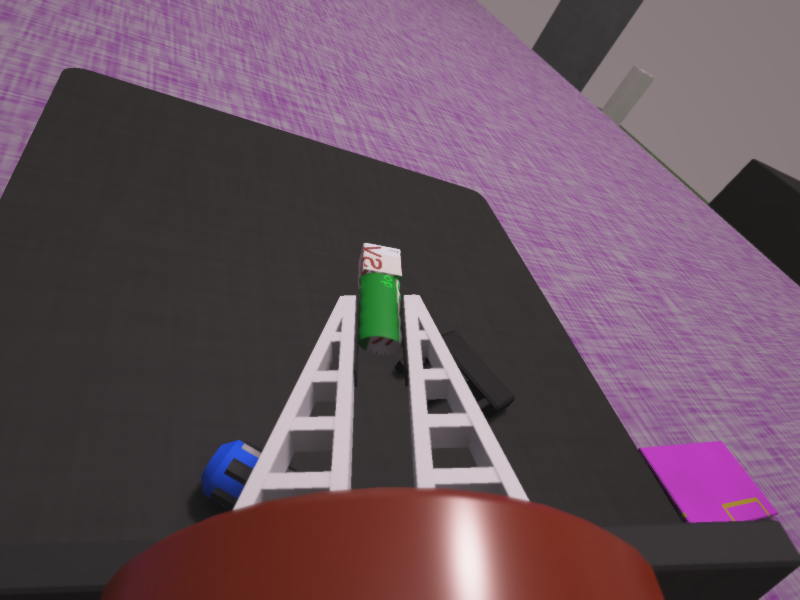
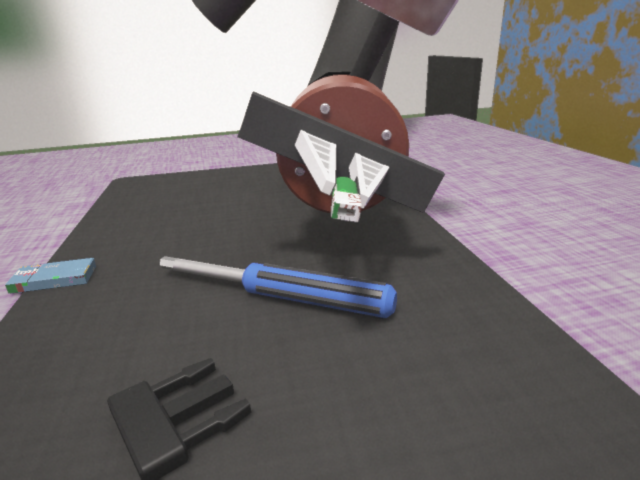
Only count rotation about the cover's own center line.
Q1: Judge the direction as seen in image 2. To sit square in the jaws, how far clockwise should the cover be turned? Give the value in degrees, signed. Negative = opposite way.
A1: 14

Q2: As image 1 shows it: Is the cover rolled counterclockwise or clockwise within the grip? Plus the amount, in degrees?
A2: 14° clockwise

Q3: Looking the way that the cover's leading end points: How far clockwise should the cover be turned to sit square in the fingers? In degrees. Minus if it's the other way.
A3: -14
